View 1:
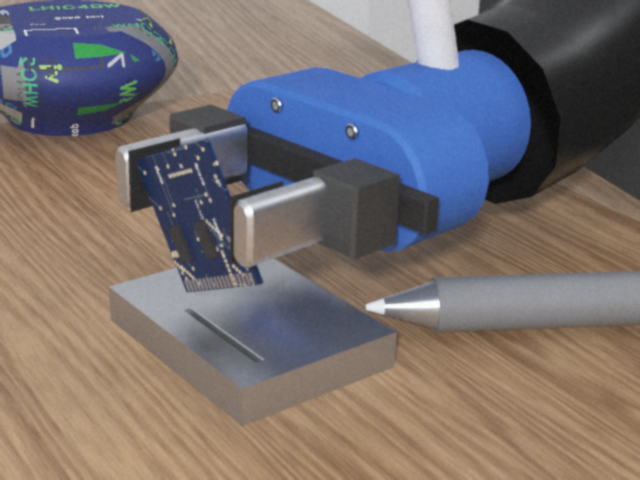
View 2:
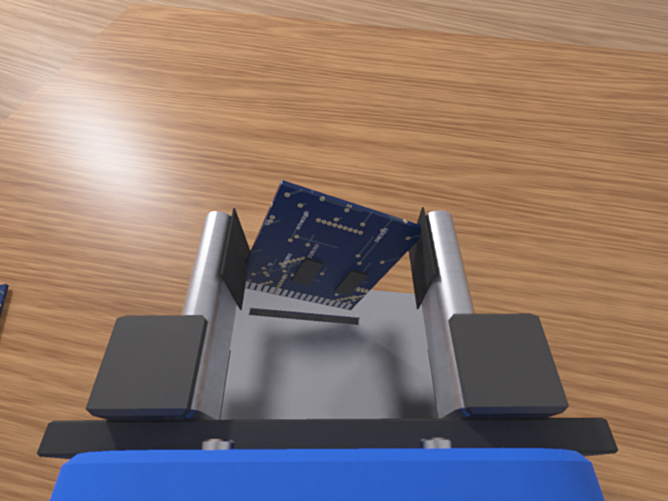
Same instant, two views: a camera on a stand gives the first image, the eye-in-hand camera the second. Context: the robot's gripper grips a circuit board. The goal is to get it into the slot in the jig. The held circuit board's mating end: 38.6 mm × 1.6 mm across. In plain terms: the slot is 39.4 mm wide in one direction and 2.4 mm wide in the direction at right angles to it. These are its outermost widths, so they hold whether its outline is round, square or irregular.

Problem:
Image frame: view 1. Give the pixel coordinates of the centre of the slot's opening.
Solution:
[221, 333]
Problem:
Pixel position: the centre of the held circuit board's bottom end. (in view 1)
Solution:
[223, 288]
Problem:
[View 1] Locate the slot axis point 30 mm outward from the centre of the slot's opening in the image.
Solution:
[221, 242]
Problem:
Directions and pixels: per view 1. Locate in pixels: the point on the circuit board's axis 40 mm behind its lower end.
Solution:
[173, 160]
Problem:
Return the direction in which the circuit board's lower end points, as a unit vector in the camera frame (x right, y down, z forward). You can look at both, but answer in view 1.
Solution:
[0.34, 0.93, 0.17]
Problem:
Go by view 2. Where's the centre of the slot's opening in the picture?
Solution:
[303, 316]
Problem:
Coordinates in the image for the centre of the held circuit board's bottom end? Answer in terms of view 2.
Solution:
[296, 297]
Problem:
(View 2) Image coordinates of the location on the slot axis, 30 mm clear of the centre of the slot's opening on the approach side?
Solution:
[295, 275]
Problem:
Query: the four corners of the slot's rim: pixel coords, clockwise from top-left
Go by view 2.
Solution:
[250, 308], [358, 318], [358, 324], [248, 314]
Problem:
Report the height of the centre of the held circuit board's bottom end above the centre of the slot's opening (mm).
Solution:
16 mm
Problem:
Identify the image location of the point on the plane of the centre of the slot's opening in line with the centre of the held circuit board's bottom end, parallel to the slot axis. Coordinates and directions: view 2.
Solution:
[300, 316]
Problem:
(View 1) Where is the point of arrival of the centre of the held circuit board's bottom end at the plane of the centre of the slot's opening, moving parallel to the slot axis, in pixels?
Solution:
[223, 334]
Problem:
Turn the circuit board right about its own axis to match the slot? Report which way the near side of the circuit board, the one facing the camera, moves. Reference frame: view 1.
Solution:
No
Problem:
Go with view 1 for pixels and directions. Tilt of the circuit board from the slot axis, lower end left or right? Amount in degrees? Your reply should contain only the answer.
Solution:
Right, 20 degrees
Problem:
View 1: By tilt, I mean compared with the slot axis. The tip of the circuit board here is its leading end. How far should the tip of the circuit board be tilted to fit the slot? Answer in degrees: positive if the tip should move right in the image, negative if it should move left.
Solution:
-20°
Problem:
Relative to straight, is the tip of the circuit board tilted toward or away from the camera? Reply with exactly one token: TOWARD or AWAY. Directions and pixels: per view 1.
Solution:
TOWARD
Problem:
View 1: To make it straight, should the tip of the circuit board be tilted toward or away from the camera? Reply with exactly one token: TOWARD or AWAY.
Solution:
AWAY
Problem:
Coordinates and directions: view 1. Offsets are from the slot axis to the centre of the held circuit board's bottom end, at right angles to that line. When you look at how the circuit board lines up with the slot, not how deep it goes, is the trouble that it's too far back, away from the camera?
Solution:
No
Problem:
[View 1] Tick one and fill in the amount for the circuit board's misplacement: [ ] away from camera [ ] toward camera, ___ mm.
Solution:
Toward camera, 1 mm
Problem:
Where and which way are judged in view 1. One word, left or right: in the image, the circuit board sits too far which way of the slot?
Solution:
right
